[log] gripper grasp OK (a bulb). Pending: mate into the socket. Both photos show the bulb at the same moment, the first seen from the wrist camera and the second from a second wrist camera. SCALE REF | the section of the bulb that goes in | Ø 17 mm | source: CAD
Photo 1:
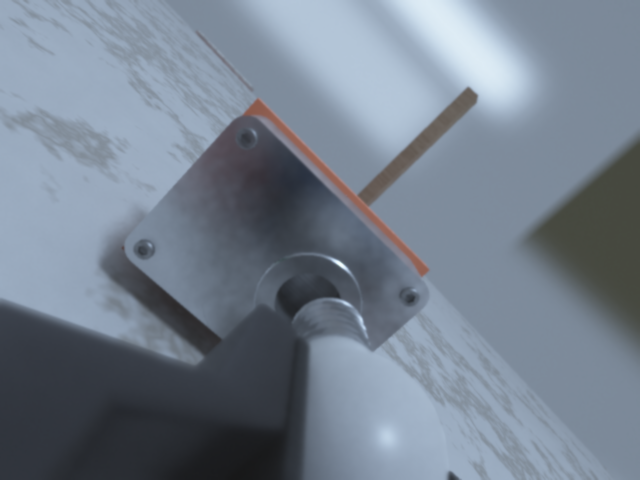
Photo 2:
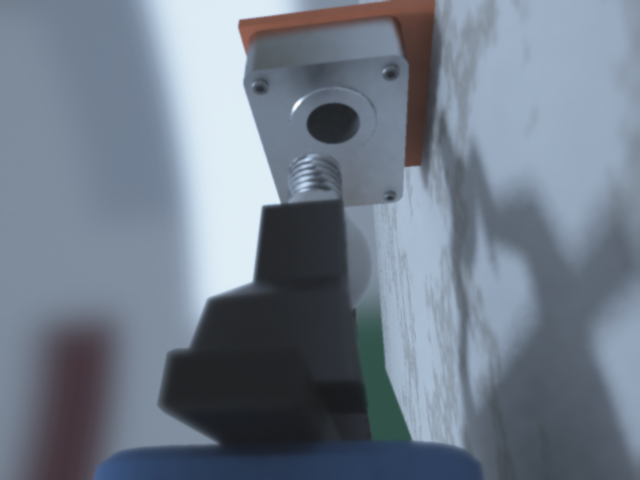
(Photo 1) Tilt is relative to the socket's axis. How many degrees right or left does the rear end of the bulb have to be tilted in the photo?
3° left.
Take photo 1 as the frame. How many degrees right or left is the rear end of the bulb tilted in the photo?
3° right.
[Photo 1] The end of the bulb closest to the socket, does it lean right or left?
It leans left.
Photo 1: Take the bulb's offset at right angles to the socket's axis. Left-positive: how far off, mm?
-5.0 mm
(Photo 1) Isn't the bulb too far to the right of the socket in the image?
Yes
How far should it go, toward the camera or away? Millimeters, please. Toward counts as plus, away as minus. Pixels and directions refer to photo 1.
-3.8 mm
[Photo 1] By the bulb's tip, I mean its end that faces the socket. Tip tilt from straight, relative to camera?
4° toward the camera.
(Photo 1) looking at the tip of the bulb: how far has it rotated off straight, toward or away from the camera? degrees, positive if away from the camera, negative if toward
-4°
